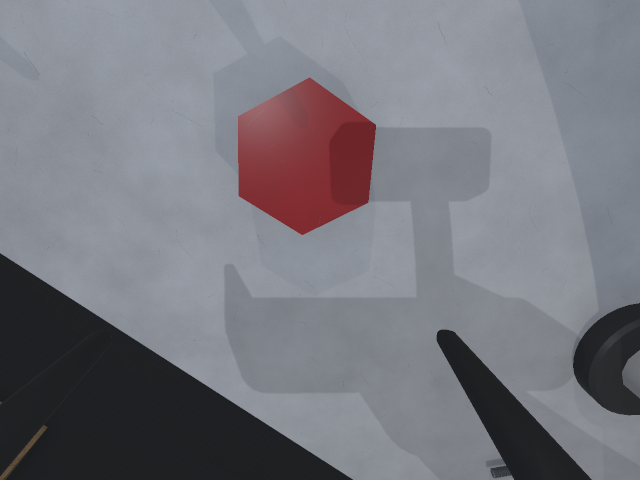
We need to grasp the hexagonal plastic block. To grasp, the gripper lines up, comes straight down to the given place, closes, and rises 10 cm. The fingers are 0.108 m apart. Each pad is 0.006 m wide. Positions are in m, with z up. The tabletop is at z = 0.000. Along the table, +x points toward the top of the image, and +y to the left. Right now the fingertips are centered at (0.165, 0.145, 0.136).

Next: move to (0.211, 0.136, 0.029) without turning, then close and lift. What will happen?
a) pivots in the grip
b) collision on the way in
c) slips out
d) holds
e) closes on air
d
